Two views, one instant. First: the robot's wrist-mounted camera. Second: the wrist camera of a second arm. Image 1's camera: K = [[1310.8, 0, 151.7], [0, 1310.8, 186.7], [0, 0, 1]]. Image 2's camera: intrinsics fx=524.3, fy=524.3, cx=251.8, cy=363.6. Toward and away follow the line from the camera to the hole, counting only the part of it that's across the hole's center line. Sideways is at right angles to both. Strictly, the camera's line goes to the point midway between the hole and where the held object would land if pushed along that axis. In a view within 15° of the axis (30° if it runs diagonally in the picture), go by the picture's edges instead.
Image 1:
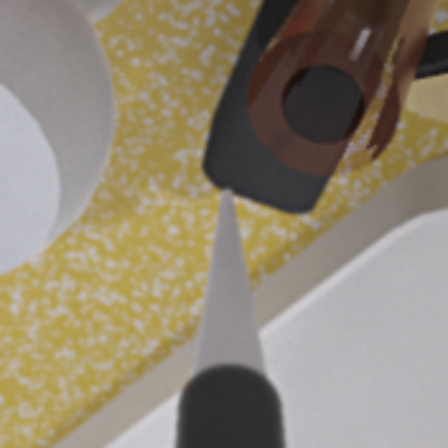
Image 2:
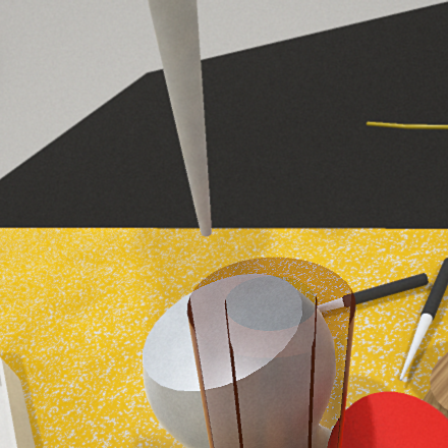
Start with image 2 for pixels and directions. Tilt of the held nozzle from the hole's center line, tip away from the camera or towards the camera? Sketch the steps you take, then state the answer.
If it were straight, the held nozzle would be seen about 62° from end-on
It's seen about 47° from end-on
Its rear end leans 62 - 47 = 15° towards the camera, so its tip points away from the camera
So: away
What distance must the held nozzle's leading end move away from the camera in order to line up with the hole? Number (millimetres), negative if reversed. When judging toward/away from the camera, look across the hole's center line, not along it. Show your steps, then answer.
Image 2: tip at (206, 232), hole at (270, 301)
Image 1: tip at (226, 194), hole at (322, 104)
Let g be the gap along the axis, d the offset away from image 2's camera, and s the offset to the right in image 2
s ≈ -5.2 mm
In image 2 it looks 7.0 mm out along the axis: 0.81 g + 0.59 d + 0.04 s = 7.0
In image 1 it looks -4.3 mm across the axis (right is positive): -0.68 d - 0.73 s = -4.3
Solving: g = 0.2 mm, d = 11.9 mm
So: -11.9
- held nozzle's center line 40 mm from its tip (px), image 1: (229, 391)
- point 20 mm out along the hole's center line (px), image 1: (277, 195)
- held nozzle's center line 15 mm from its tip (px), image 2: (184, 81)
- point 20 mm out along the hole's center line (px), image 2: (260, 11)
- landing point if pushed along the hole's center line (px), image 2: (206, 235)
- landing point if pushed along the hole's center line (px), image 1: (227, 193)
